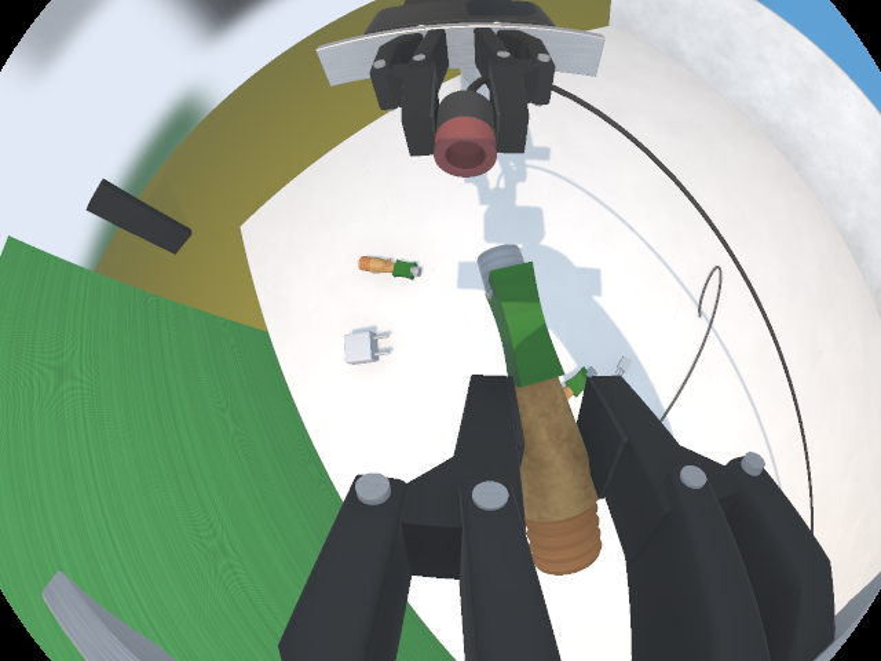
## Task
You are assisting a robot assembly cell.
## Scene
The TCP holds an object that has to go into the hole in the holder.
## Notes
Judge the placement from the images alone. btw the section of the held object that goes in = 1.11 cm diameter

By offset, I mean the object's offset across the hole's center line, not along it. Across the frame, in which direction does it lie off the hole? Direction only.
right
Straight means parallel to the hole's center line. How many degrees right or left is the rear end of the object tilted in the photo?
15° right.
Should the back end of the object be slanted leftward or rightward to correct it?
It should be slanted leftward.
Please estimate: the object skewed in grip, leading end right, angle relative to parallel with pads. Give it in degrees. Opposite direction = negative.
-16
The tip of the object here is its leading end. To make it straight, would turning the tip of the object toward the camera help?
No
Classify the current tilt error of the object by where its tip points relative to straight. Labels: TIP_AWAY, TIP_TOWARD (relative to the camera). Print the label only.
TIP_TOWARD
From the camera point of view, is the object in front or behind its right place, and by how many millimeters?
Behind, 3.6 mm
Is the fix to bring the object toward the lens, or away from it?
Toward the lens, 3.6 mm.
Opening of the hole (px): [465, 156]
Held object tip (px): [498, 254]
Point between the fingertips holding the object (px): [546, 405]
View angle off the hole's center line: 42°
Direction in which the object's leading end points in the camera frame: [-0.23, -0.96, 0.16]
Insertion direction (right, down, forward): [0.05, -0.96, 0.28]
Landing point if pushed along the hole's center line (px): [493, 165]
